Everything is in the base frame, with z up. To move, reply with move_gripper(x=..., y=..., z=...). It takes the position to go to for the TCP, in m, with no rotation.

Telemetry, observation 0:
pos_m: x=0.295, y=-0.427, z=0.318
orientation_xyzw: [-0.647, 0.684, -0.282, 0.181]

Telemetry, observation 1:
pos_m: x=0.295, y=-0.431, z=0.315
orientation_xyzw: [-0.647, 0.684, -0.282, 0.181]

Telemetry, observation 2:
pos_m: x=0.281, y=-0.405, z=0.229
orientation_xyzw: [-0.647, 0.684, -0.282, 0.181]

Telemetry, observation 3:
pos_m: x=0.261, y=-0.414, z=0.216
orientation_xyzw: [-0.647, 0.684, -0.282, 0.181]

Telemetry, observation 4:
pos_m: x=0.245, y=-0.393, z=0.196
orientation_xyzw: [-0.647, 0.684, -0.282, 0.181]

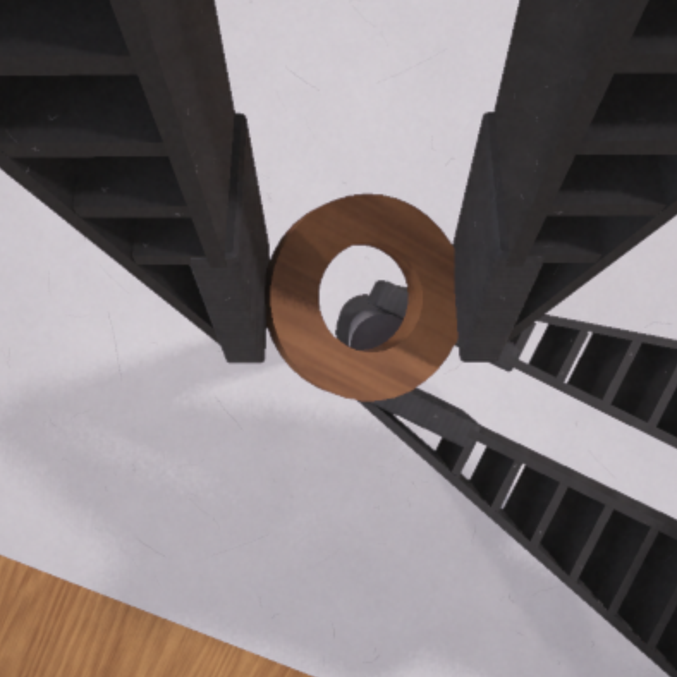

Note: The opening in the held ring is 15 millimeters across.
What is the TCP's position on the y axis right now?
-0.393
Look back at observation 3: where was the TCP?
x=0.261, y=-0.414, z=0.216
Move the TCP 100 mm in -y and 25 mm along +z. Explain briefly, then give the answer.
Now at x=0.245, y=-0.393, z=0.196
Move by x=0.000, y=-0.100, z=0.025
x: 0.245 + 0.000 = 0.245
y: -0.393 - 0.100 = -0.493
z: 0.196 + 0.025 = 0.221
Answer: move_gripper(x=0.245, y=-0.493, z=0.221)
